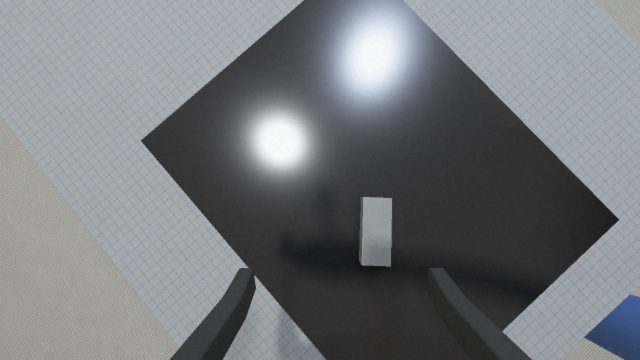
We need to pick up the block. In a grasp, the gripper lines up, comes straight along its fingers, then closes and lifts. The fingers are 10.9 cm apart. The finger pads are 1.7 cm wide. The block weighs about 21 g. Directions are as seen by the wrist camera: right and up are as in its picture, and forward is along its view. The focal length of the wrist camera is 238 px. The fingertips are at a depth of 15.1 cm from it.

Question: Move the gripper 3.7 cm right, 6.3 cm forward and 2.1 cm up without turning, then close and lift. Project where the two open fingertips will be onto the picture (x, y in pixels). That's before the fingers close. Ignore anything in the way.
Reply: [314, 226] and [436, 226]

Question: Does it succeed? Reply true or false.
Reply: true

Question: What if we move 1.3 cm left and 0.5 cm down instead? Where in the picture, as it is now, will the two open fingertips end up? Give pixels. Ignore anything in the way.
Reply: [235, 287] and [406, 287]

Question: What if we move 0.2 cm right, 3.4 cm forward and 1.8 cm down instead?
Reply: [269, 283] and [409, 283]
